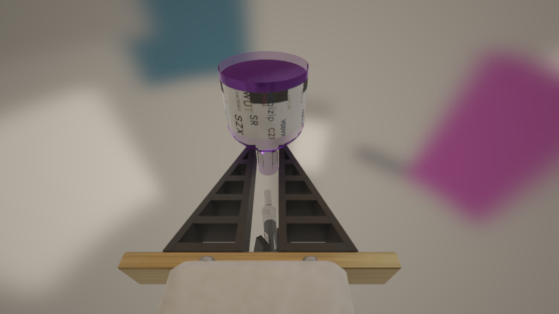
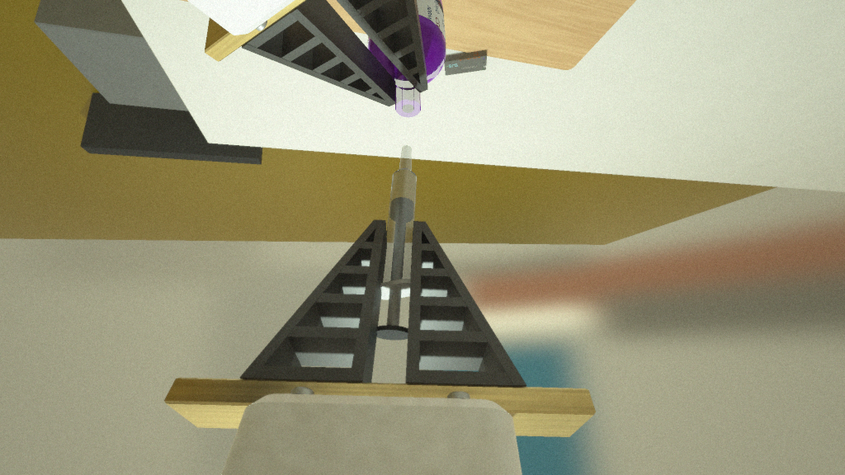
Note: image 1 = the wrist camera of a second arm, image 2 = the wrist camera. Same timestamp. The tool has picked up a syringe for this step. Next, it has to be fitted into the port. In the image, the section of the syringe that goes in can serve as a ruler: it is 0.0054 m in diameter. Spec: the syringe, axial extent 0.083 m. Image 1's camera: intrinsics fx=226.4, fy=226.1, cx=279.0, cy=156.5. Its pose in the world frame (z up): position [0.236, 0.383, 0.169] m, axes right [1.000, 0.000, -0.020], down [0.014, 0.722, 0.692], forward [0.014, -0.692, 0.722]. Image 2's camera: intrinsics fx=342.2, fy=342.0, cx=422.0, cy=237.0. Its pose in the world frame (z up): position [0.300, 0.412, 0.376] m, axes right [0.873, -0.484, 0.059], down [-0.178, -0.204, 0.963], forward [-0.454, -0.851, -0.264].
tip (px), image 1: [267, 191]
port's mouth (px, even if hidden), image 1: [268, 168]
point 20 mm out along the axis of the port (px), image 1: [269, 190]
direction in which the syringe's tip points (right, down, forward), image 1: [-0.03, -0.87, -0.50]
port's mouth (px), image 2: [408, 108]
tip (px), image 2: [406, 148]
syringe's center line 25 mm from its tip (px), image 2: [403, 192]
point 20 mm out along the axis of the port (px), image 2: [408, 144]
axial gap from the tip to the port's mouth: 21.7 mm
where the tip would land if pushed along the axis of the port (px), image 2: [406, 109]
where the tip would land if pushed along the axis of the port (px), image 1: [266, 168]
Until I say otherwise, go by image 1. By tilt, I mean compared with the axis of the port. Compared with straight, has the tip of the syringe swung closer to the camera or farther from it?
farther
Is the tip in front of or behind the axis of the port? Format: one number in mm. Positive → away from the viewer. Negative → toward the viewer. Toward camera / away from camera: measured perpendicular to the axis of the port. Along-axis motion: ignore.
0.4
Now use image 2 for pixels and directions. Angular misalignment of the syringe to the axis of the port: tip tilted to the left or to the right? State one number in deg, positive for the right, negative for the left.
4
